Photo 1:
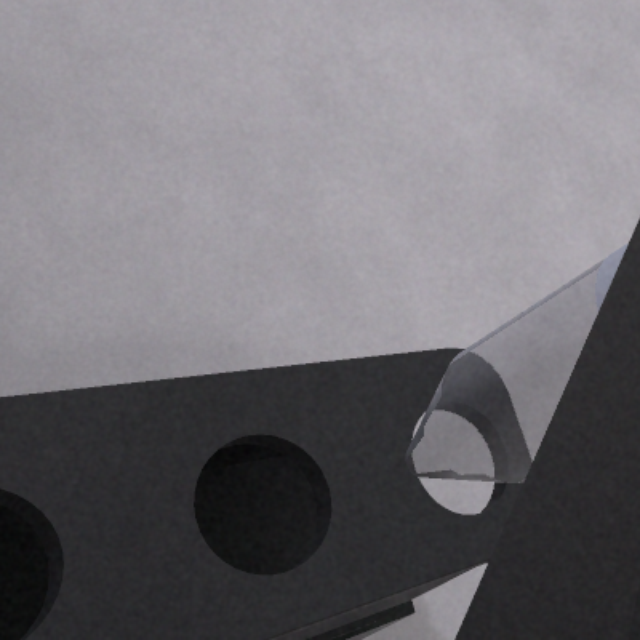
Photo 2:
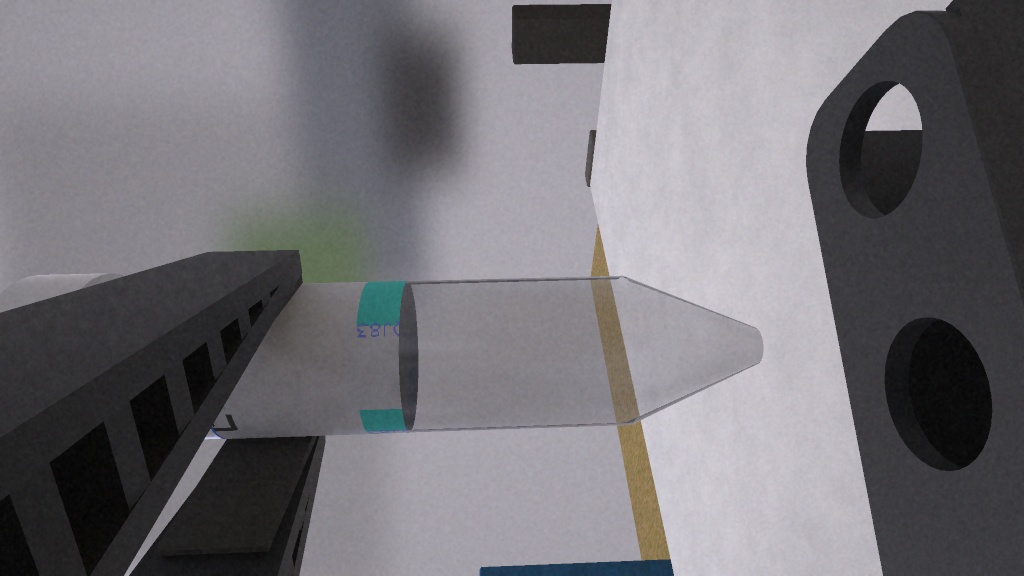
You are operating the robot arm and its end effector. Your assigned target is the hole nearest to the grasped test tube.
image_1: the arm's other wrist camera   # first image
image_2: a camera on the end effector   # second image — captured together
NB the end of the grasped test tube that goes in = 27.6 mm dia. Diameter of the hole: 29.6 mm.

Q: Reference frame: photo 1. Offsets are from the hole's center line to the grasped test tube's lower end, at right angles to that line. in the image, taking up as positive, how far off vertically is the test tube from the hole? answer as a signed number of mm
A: -9.1 mm
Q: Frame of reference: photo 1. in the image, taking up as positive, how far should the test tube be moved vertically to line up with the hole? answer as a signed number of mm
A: +9.1 mm
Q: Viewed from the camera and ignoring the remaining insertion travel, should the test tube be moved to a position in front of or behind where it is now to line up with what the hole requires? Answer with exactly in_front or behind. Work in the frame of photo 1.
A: in_front
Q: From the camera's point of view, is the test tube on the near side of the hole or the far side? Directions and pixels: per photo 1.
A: The far side.
